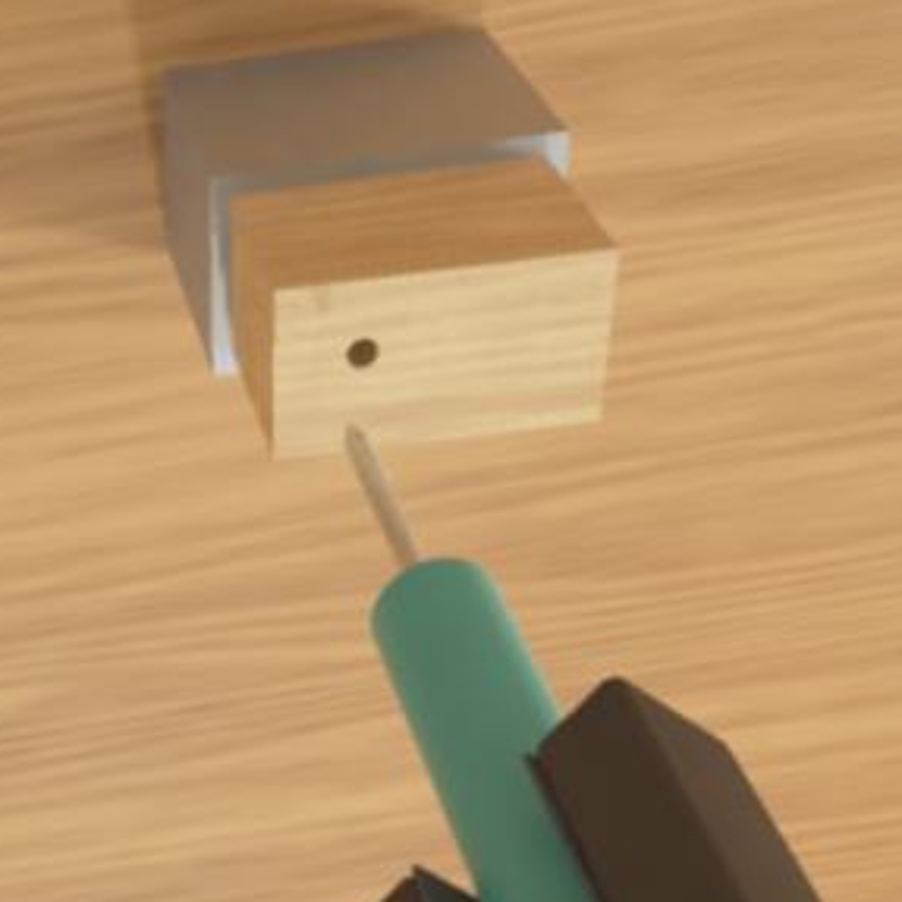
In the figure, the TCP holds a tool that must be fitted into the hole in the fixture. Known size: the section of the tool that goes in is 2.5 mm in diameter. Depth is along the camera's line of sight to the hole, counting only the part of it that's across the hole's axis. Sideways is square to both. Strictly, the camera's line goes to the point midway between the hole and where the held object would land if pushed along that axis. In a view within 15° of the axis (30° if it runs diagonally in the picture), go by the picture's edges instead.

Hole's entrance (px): (362, 353)
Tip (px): (348, 424)
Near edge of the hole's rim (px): (356, 340)
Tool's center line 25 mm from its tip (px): (406, 551)
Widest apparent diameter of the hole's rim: 35 px
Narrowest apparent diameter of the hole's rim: 29 px
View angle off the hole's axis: 28 degrees
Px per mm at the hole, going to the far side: 8.9
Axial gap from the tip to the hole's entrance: 8 mm
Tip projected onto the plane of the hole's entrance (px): (331, 386)
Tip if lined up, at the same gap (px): (381, 390)
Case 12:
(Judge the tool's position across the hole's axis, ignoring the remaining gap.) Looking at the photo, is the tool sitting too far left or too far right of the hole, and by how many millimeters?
Too far left, 4 mm
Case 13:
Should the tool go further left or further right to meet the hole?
right
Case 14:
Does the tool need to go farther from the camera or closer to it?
Closer to the camera, by 2 mm.
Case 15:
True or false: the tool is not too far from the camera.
False
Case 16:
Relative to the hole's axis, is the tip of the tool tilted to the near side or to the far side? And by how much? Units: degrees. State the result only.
0 degrees
